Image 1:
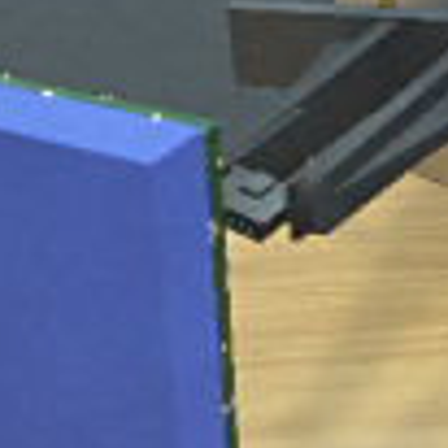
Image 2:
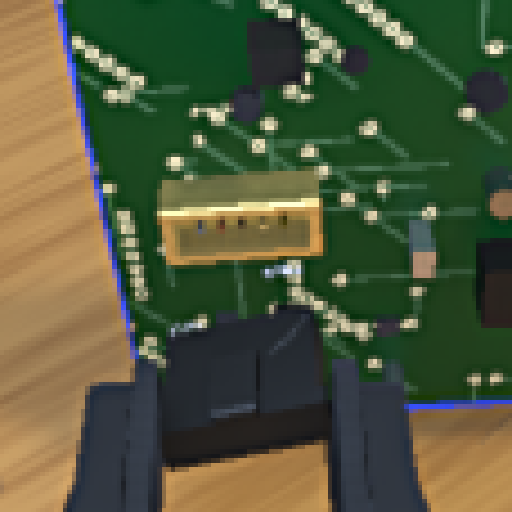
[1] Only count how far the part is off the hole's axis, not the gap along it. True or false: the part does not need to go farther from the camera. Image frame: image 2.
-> False

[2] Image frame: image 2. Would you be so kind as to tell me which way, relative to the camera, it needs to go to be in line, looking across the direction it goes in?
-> Away from the camera

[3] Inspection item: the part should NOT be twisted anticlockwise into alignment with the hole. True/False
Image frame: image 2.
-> True

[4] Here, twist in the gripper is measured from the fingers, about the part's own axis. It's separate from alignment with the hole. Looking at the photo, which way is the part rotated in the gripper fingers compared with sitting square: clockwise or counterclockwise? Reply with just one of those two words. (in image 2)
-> counterclockwise

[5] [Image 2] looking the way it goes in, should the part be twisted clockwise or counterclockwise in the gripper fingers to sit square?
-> clockwise

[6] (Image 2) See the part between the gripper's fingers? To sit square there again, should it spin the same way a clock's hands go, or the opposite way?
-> It should spin the same way as a clock's hands, by 16°.
